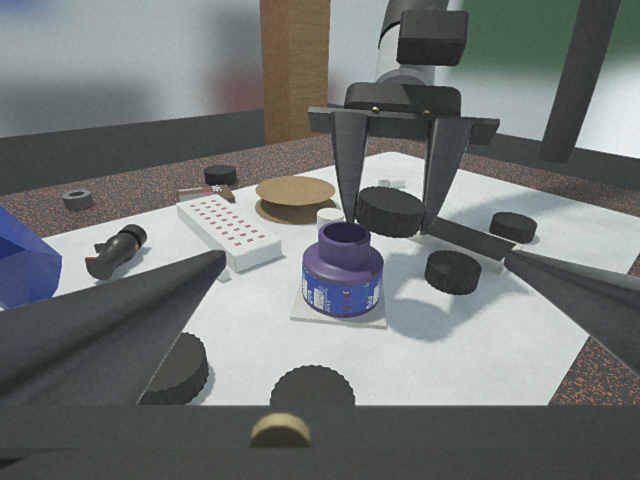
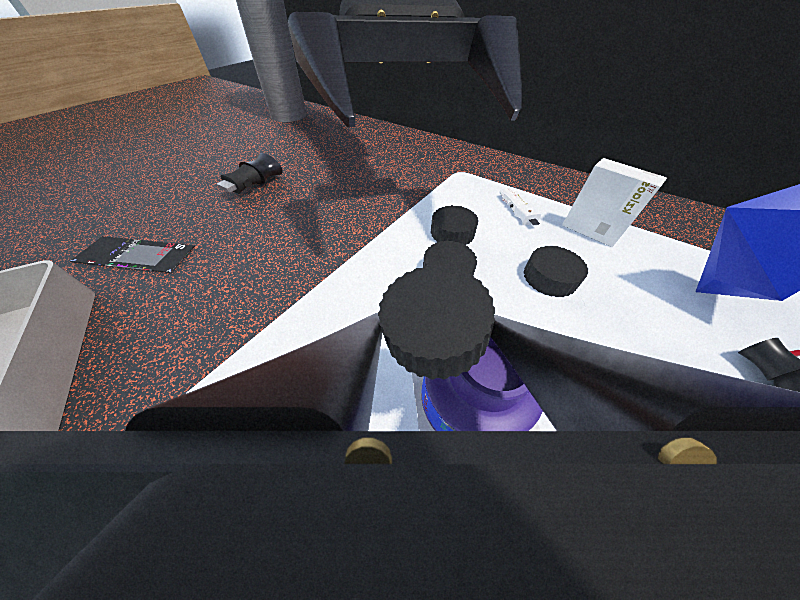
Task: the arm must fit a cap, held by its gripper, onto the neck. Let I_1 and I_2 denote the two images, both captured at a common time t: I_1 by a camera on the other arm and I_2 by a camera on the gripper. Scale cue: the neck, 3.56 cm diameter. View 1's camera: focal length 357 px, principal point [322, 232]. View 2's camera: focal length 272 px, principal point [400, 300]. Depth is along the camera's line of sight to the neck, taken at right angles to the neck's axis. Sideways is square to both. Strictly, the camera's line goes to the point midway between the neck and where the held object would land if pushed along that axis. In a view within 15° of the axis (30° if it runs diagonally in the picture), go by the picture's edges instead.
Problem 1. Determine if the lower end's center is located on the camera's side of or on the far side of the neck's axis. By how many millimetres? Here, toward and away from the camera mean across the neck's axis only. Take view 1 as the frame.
Camera's side, 6 mm

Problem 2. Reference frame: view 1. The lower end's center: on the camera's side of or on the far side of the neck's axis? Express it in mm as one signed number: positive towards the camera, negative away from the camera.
6

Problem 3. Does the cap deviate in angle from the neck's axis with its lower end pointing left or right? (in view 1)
Left

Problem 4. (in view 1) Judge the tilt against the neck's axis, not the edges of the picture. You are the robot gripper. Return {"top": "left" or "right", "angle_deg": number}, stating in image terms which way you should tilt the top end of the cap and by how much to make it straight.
{"top": "left", "angle_deg": 7}

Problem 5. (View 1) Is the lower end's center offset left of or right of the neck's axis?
Right

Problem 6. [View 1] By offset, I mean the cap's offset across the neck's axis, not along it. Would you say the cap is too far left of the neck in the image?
No

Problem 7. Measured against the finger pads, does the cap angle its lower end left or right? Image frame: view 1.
Left

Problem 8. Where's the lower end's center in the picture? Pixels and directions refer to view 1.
[386, 222]

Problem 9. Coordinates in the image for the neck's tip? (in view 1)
[344, 232]

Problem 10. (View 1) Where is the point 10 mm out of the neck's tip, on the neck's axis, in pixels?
[345, 218]

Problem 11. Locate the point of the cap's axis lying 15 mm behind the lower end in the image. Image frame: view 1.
[392, 200]

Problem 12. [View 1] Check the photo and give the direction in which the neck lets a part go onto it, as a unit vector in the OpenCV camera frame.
[-0.03, 0.88, 0.46]

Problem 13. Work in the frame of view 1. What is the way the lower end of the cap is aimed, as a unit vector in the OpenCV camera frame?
[-0.16, 0.87, 0.48]

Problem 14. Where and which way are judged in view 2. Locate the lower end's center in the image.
[435, 330]

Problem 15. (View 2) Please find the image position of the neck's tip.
[495, 357]

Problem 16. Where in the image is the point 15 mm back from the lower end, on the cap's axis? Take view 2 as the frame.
[434, 307]

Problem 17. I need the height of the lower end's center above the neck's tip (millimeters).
13 mm

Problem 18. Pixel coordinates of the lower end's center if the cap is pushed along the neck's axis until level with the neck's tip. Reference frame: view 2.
[432, 346]

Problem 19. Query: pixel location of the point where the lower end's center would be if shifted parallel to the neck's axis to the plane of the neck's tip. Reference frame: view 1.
[383, 240]
